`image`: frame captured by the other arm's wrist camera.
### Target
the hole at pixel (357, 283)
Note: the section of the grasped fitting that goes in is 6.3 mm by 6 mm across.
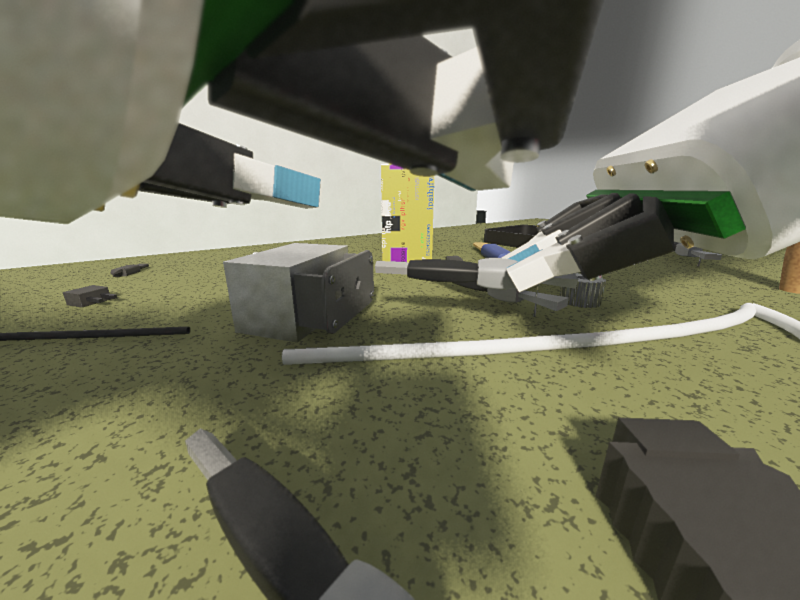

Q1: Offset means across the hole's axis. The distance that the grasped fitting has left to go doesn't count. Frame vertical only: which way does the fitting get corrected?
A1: Toward the bottom
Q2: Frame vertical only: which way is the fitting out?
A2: Toward the top
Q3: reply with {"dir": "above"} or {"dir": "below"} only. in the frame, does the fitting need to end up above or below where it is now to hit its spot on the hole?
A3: {"dir": "below"}
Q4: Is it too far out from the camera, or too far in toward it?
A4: Too far in toward the camera, 2.4 mm.
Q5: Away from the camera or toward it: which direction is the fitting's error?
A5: Toward the camera.
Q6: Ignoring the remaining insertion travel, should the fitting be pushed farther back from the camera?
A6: Yes.
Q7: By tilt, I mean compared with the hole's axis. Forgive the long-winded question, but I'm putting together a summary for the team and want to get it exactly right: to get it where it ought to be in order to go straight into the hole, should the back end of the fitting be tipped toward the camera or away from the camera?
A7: Toward
